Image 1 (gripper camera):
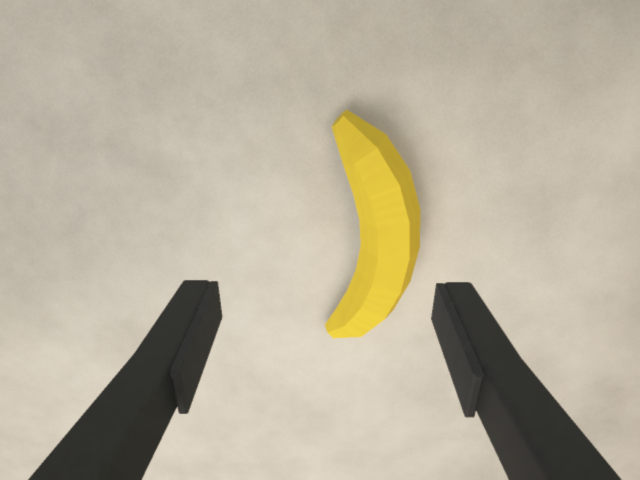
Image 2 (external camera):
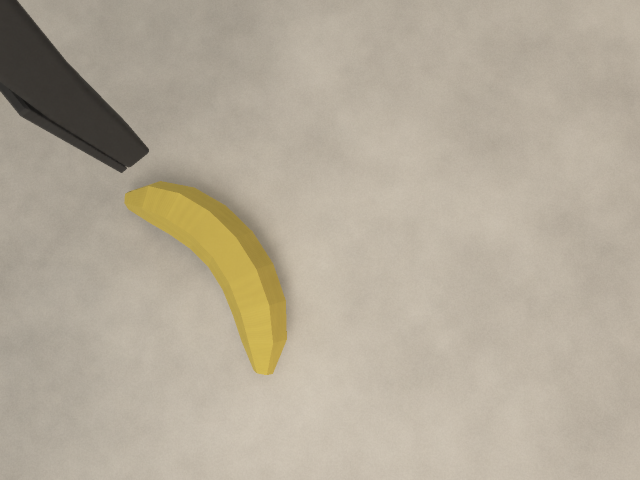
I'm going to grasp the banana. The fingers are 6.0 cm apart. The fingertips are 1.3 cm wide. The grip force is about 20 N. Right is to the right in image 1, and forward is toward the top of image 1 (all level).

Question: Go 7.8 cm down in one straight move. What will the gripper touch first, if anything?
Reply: The banana
